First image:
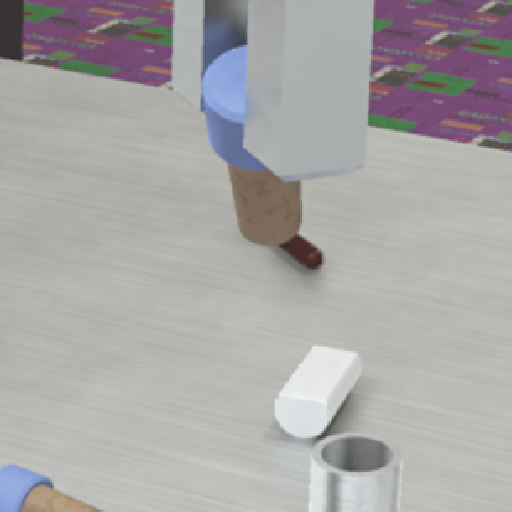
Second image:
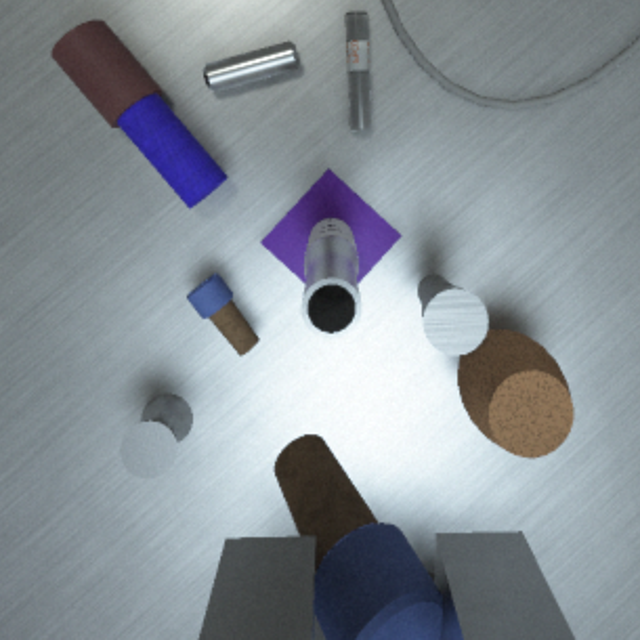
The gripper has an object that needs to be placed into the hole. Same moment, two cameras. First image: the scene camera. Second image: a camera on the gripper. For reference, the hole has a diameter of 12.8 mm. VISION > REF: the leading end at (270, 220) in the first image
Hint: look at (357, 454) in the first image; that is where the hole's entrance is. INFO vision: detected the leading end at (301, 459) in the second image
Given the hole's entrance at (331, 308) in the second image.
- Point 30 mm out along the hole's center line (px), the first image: (366, 296)
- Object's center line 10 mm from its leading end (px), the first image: (266, 183)
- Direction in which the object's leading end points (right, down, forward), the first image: [-0.03, 0.69, 0.72]
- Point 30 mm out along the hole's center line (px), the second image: (331, 347)
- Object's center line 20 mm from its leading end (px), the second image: (349, 551)
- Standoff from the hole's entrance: 44.0 mm
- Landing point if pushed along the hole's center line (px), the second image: (309, 370)
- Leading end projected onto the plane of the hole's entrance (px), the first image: (260, 456)

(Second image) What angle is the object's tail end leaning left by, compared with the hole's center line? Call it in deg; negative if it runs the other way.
-26

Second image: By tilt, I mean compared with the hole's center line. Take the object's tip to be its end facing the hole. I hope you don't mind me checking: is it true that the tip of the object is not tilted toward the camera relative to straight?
No

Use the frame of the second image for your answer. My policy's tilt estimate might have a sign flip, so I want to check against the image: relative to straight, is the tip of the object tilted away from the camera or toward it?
The tip is tilted toward the camera.

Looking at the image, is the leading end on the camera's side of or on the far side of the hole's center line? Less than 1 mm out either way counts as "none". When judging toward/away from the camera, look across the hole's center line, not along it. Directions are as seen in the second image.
Far side

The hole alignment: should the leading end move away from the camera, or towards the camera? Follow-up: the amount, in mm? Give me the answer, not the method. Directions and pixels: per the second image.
16.2 mm towards

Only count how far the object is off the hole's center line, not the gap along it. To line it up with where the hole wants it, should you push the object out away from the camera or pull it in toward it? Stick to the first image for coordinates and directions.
Push out

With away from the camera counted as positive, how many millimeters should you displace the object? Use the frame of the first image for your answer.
1.8 mm
